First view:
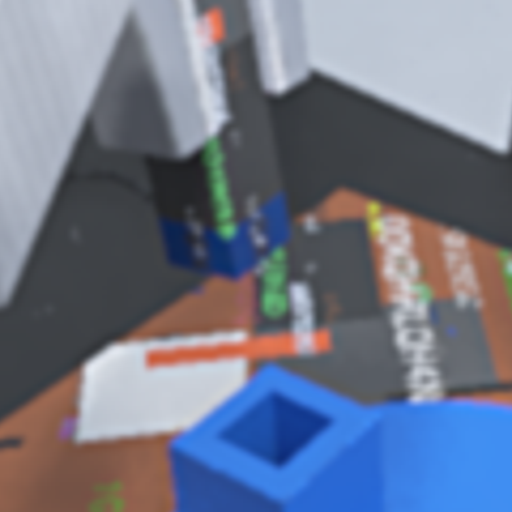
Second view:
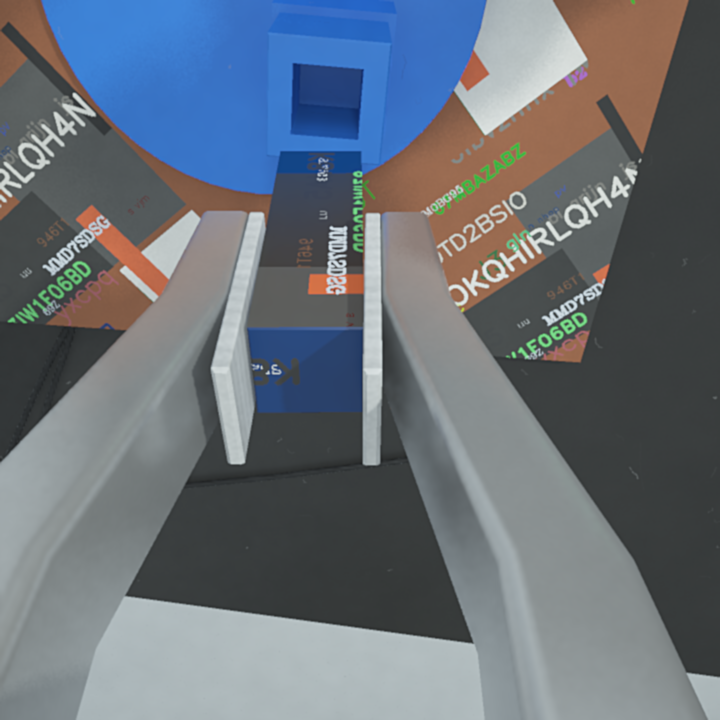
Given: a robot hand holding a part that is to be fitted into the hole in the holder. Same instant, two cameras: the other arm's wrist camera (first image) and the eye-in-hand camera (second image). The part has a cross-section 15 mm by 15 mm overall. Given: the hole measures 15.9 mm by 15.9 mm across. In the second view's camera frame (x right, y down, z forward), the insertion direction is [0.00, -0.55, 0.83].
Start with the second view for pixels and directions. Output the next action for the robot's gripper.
Swing the part's tail end 6 deg closer to the camera, pivoting on its leading end. Turn it 5 deg clockwise, as seen from its tail end. Move the part 2 mm left and 6 mm closer to the camera. Then guide it straight in.

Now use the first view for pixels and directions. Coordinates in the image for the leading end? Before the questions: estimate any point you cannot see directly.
(230,252)

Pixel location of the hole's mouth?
(276,428)

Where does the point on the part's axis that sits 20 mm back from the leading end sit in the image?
(210,151)

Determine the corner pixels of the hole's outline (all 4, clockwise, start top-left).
(213,436), (272,389), (337,419), (280,469)

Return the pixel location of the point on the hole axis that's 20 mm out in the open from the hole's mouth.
(269,342)

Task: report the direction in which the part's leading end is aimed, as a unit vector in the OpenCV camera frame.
[0.06, 0.90, 0.44]

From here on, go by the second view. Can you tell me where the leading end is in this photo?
(322,187)

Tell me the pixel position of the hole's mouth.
(326,102)

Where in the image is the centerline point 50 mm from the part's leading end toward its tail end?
(309,351)

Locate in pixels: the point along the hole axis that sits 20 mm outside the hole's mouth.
(322,127)

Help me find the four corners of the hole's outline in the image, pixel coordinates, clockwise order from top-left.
(292,62), (363,69), (358,140), (290,134)

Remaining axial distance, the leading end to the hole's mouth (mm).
38 mm

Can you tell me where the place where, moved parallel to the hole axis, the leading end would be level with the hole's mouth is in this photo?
(329,130)

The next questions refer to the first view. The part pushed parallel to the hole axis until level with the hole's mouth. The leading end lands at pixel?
(245,418)

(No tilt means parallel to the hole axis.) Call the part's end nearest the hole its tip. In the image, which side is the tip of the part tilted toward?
Right

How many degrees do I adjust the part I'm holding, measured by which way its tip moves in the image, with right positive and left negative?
-5°

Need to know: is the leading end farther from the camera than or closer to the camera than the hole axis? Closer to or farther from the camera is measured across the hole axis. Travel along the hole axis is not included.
farther

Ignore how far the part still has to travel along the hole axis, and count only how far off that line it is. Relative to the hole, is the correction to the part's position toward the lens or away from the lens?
Toward the lens
